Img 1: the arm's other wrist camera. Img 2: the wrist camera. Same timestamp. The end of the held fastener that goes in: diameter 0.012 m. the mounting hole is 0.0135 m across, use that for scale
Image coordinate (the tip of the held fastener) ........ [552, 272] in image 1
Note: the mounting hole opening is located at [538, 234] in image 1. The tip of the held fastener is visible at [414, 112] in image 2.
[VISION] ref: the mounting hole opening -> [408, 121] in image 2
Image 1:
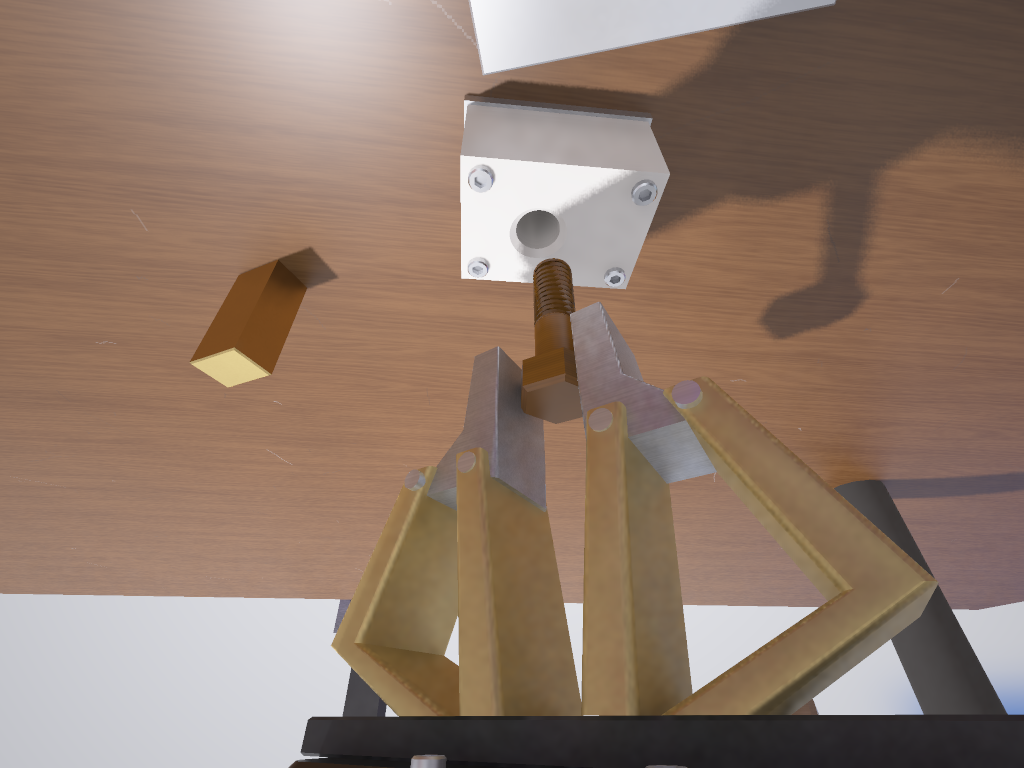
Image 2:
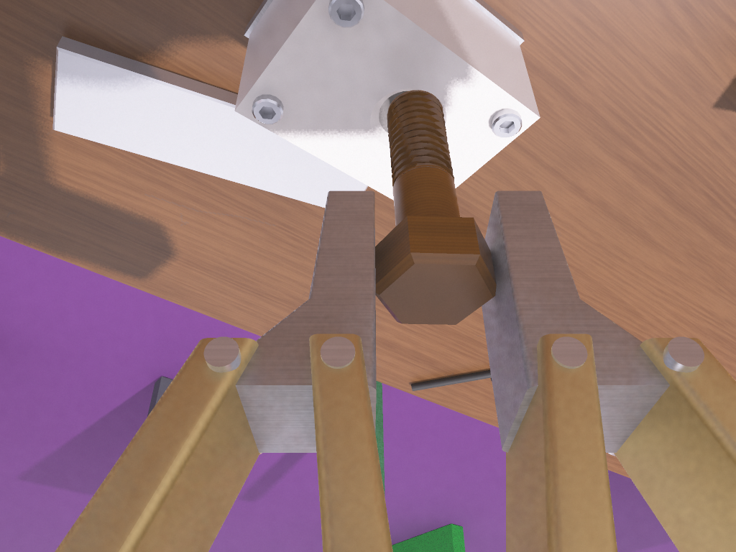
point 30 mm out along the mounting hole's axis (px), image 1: [542, 302]
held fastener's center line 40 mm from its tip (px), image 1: [558, 376]
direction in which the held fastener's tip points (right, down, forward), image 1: [0.02, -0.81, 0.59]
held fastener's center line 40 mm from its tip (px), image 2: [432, 257]
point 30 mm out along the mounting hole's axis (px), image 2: [415, 215]
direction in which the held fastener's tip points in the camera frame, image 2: [-0.03, -0.78, 0.62]
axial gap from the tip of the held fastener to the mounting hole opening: 8.6 mm
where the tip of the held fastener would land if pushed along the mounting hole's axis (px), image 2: [412, 88]
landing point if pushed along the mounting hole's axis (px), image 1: [550, 255]
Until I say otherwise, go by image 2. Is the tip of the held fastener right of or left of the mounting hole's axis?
right
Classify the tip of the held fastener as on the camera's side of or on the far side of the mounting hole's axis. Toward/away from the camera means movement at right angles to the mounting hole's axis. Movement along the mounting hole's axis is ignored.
camera's side
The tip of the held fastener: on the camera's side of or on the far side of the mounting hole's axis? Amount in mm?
camera's side, 8.8 mm
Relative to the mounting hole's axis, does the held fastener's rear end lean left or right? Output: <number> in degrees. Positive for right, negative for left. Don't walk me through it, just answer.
1
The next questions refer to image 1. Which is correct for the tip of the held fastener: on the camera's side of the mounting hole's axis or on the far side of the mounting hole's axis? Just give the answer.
far side
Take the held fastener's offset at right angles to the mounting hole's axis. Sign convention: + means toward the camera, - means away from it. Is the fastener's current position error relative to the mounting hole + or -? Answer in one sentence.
The error is -.
